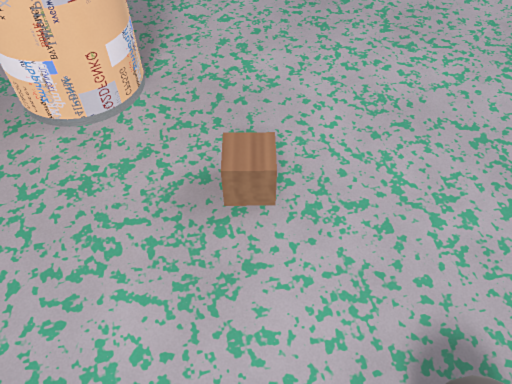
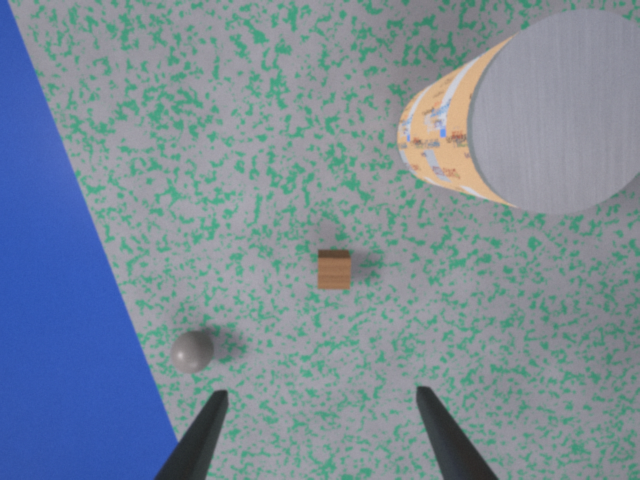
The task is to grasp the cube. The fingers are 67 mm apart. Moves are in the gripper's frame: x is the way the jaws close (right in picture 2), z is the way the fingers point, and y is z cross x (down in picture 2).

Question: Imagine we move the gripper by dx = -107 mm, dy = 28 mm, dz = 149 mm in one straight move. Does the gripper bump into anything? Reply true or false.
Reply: true
